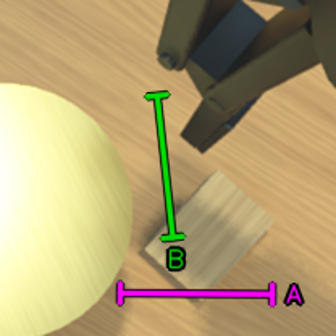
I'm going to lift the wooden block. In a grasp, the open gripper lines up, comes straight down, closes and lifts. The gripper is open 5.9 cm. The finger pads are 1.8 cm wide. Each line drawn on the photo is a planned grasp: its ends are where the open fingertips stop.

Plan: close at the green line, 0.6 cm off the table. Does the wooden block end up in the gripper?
No.
